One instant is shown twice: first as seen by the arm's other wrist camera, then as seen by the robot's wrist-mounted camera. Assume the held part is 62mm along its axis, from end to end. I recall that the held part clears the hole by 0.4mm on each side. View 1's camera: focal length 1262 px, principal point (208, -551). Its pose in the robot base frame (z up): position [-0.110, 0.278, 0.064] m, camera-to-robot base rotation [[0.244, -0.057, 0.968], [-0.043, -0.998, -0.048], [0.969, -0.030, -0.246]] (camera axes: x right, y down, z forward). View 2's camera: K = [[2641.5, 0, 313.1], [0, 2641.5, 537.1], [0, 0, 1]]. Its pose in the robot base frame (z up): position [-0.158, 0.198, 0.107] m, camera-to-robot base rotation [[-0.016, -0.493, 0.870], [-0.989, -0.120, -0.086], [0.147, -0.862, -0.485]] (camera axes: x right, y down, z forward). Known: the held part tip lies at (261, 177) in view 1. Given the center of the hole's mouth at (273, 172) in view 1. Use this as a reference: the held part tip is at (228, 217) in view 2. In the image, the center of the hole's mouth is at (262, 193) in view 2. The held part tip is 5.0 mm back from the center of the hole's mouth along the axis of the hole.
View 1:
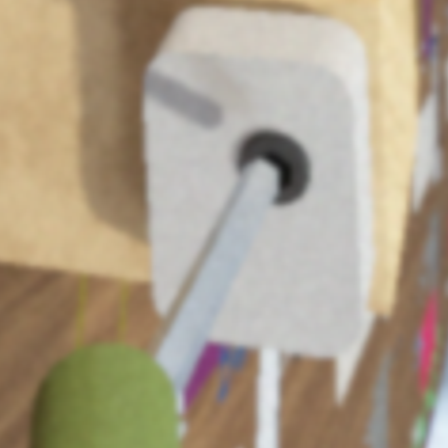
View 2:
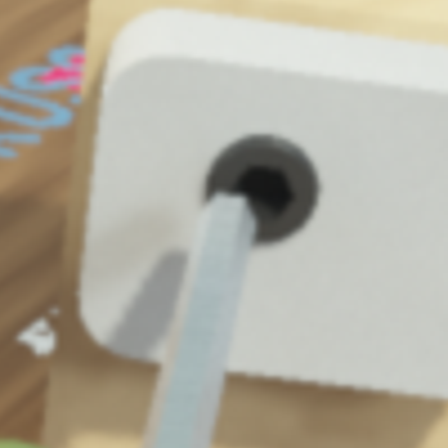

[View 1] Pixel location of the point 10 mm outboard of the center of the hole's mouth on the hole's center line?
(255, 229)
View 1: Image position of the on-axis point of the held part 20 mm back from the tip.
(205, 287)
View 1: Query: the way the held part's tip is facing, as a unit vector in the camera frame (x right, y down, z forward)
[0.31, 0.02, 0.95]
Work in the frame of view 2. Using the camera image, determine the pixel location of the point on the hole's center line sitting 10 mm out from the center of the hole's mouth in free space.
(262, 246)
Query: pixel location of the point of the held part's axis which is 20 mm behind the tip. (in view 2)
(198, 346)
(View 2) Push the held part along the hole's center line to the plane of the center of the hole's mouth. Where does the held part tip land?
(228, 191)
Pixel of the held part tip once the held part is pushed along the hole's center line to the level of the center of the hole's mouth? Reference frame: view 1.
(270, 150)
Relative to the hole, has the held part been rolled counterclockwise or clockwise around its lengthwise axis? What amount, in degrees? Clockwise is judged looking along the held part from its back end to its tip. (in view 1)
2.5° counterclockwise
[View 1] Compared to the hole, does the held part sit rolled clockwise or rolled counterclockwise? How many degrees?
2.5° counterclockwise
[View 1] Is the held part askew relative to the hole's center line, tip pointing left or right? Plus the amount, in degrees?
4.9° right
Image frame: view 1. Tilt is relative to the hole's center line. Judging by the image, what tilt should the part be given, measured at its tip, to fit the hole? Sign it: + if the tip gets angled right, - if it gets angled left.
-4.9°
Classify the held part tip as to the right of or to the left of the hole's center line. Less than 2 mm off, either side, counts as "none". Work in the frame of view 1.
none
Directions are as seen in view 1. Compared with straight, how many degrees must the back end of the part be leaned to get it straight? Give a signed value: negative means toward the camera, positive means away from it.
+3.1°
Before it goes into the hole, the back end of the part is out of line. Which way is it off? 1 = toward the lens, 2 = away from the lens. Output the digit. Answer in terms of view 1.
1
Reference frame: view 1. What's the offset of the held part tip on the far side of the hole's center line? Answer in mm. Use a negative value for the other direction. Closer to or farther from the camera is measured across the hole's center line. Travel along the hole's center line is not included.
-2.3
